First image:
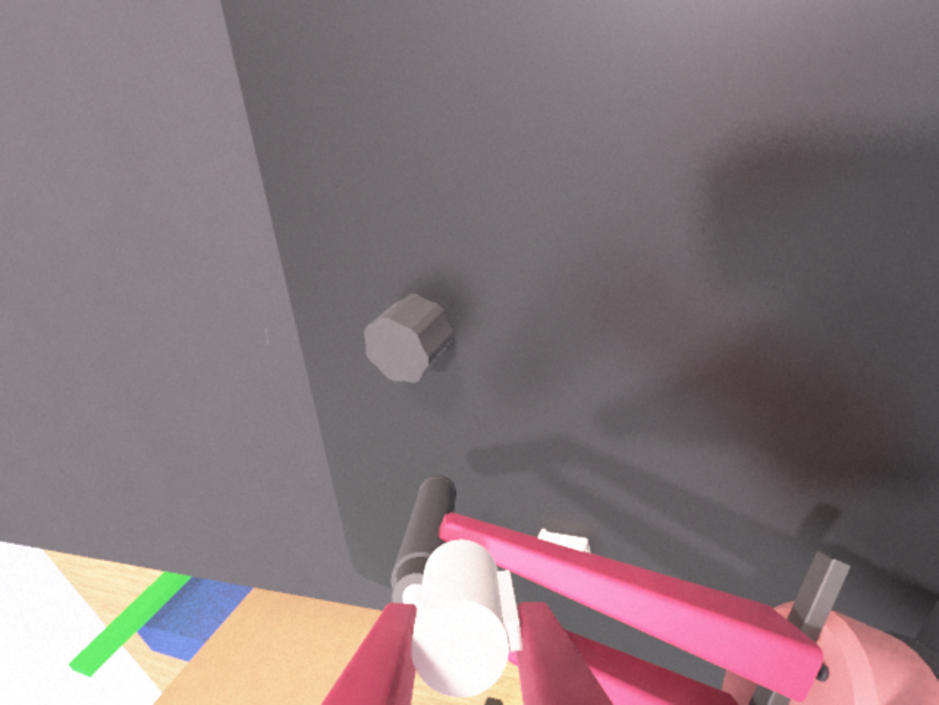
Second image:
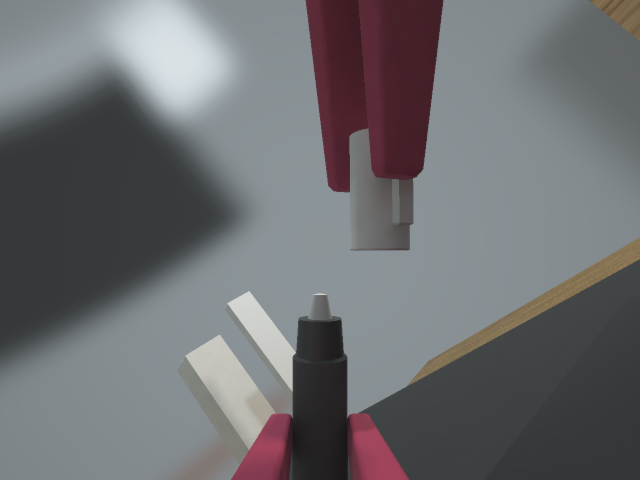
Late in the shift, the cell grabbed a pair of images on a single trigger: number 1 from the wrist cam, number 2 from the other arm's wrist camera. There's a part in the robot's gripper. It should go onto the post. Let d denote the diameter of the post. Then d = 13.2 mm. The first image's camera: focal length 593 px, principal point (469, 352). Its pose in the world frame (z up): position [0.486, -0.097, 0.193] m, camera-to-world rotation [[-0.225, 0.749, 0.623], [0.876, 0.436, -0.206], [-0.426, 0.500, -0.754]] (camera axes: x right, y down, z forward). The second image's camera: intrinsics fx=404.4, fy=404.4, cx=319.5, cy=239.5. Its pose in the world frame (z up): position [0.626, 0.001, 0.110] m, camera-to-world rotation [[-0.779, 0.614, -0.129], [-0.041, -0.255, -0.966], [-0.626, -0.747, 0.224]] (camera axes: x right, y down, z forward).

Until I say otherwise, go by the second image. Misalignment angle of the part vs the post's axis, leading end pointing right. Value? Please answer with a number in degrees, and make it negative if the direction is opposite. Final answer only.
0
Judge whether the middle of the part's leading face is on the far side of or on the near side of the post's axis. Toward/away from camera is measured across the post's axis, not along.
near side
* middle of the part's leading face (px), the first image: (461, 576)
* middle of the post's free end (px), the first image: (414, 609)
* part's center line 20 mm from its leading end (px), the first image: (460, 619)
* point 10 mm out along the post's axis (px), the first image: (410, 629)
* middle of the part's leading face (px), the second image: (379, 250)
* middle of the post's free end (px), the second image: (319, 294)
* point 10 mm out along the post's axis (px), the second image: (319, 258)
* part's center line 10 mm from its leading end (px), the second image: (379, 212)
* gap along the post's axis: 12.1 mm
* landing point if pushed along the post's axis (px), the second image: (380, 296)
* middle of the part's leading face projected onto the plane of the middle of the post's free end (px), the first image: (461, 556)
